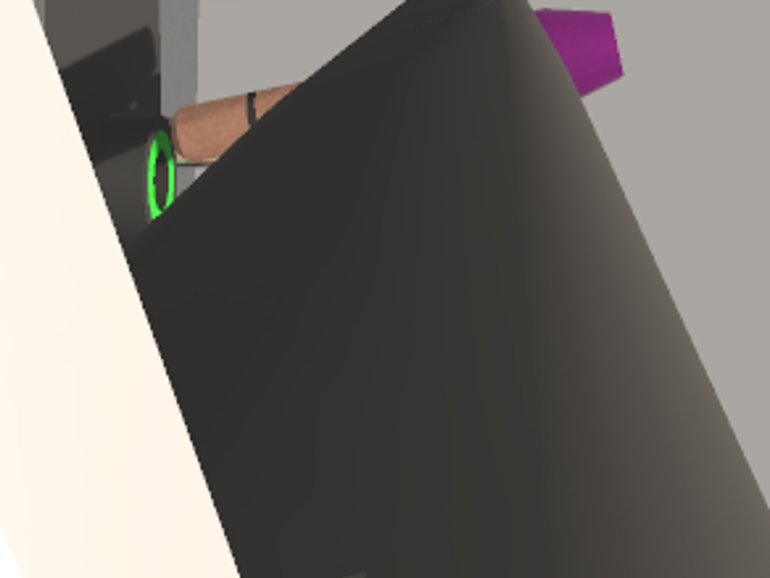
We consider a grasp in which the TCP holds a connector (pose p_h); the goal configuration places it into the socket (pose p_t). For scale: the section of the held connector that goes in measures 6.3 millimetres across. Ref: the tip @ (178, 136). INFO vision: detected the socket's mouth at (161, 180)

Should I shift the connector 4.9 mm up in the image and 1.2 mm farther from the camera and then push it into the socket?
Not yet. That move goes the wrong way. Swing the connector's back end 10.5° down in the image and 5.1° farther from the camera, pivoting on its tip. Move the connector 4.9 mm down in the image and 1.2 mm farther from the camera. Then guide it straight in.
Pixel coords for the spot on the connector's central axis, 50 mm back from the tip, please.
(616, 44)
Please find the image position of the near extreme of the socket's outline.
(153, 180)
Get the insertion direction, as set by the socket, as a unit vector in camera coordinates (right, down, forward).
[-1.00, 0.02, 0.01]
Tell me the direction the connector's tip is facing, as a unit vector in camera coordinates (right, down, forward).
[-0.98, 0.21, 0.08]
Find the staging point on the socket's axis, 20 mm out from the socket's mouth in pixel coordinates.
(338, 177)
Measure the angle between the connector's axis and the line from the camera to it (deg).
71.8°
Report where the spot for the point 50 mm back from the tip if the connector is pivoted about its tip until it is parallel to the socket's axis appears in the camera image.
(624, 128)
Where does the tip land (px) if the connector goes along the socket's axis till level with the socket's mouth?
(158, 136)
